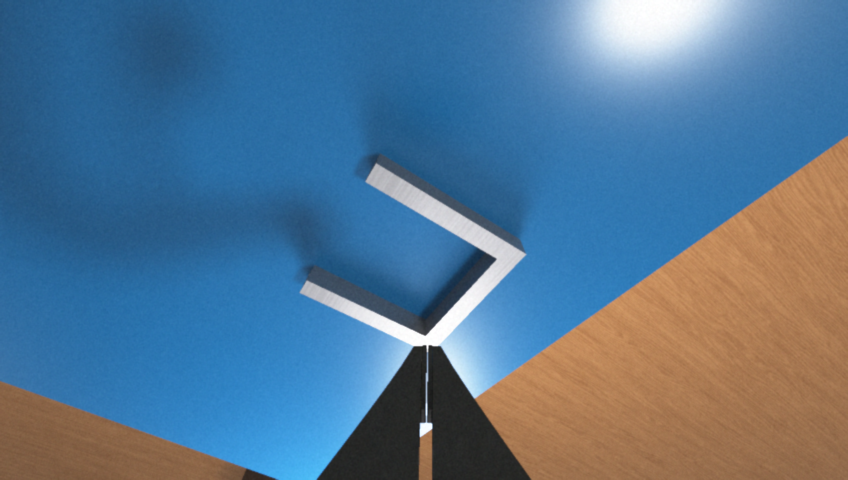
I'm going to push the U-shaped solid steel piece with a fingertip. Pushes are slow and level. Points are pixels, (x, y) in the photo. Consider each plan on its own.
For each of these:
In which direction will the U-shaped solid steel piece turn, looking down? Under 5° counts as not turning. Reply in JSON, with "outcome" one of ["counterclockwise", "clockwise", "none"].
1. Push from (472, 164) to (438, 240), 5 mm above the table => {"outcome": "none"}
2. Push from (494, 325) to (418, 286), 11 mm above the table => {"outcome": "clockwise"}
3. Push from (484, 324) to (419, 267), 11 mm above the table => {"outcome": "none"}
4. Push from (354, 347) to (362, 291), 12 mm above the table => {"outcome": "clockwise"}
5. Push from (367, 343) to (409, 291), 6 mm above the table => {"outcome": "none"}
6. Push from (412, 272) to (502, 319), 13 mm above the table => {"outcome": "none"}
